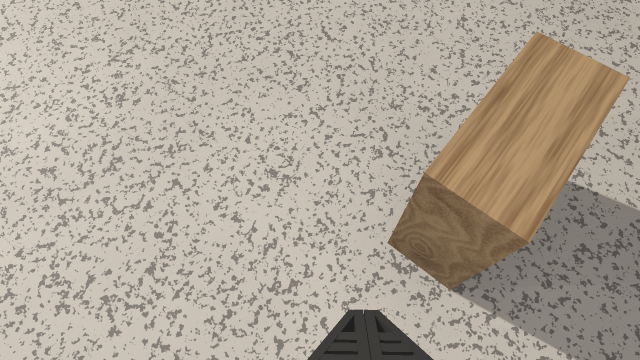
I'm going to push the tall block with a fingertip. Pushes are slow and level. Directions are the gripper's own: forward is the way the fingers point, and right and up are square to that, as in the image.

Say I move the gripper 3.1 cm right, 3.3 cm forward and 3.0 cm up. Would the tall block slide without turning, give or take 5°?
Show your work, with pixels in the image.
The push goes from (362, 320) to (461, 165).
In the image, it goes mostly up.
The center of mass is at (488, 173). Projected to the push's height, it's at (513, 145).
The push's line passes left of the center of mass.
Pushing up, left of the center of mass, turns it clockwise.
Answer: No

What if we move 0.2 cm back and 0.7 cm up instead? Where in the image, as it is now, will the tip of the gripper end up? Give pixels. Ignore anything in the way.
(365, 305)
